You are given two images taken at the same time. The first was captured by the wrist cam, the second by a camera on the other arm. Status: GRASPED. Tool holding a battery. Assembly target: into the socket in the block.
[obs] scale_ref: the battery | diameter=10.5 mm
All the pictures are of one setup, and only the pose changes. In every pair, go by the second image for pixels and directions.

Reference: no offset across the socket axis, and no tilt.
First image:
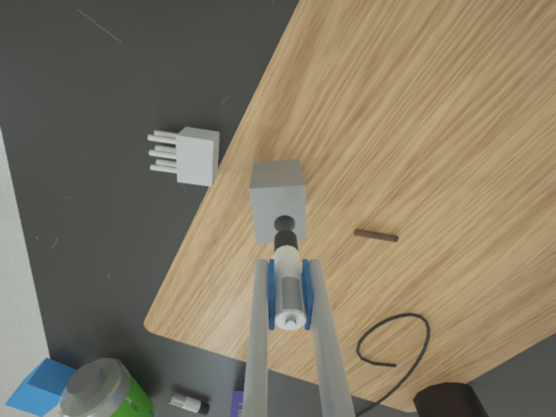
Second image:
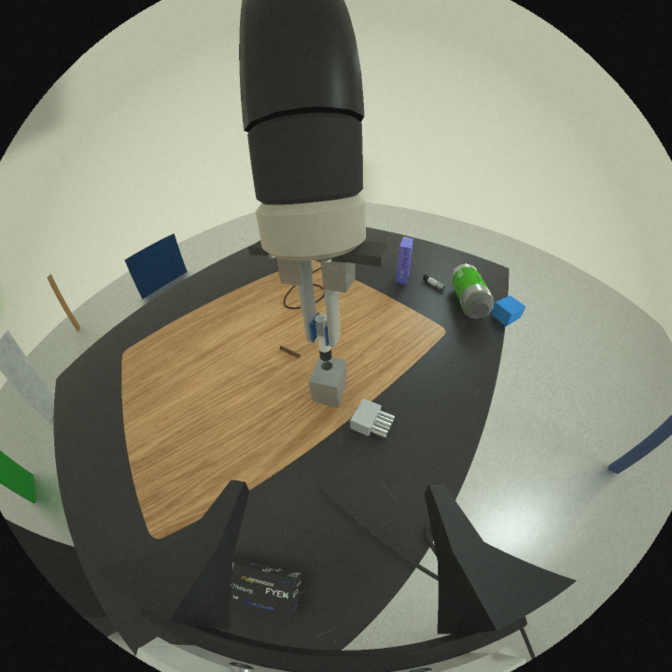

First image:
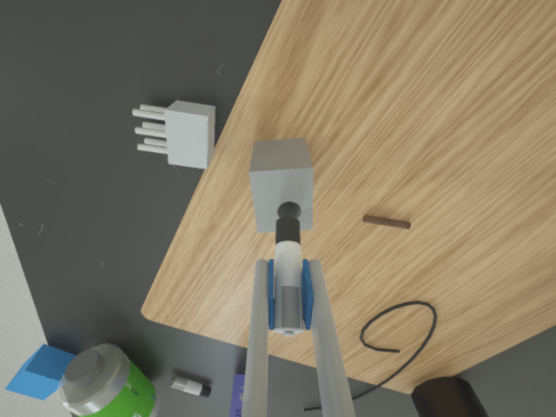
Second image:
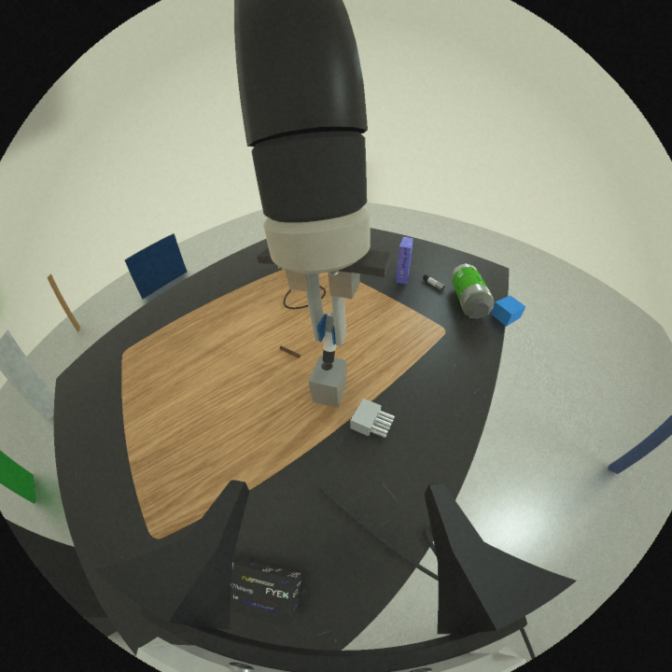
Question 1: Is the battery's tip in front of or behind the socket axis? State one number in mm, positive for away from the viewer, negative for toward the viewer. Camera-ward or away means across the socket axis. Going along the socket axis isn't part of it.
+1
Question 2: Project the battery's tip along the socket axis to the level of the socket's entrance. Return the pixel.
(328, 364)
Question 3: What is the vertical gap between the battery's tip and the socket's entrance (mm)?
5
